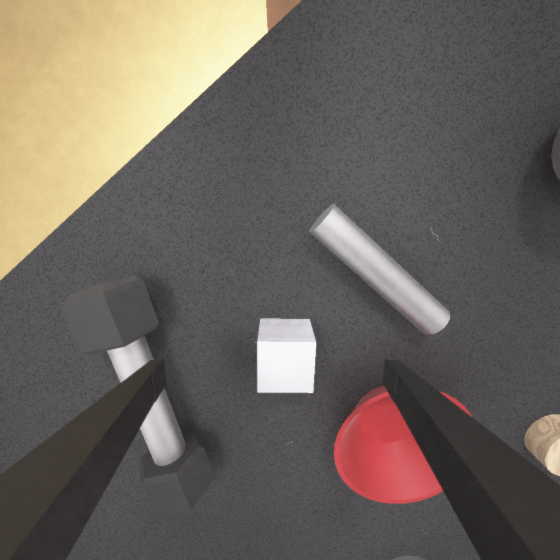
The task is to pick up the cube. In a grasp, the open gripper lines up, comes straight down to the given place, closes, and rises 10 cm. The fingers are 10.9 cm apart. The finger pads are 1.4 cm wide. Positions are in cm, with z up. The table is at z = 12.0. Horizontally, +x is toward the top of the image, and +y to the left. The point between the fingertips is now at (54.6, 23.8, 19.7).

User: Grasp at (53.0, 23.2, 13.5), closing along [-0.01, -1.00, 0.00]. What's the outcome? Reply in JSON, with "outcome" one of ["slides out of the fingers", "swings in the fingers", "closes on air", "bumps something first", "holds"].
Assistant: {"outcome": "holds"}
